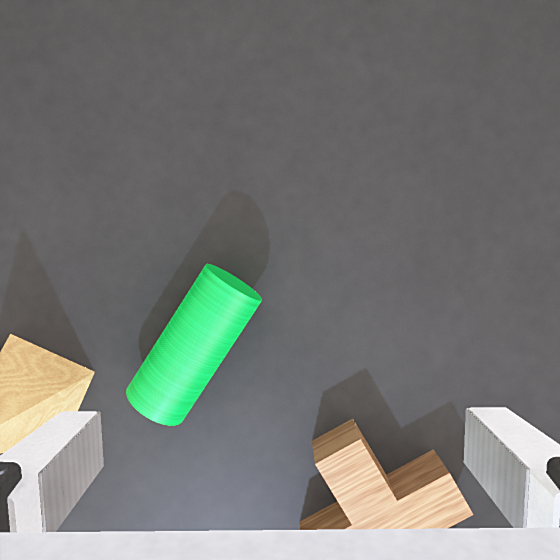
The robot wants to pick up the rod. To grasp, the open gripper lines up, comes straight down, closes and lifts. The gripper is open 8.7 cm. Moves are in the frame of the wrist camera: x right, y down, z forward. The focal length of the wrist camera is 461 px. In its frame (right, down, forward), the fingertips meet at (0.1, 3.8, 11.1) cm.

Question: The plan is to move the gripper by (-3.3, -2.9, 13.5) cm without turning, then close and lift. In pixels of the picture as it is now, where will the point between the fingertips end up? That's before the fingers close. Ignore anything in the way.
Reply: (218, 296)

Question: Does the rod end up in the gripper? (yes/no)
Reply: no
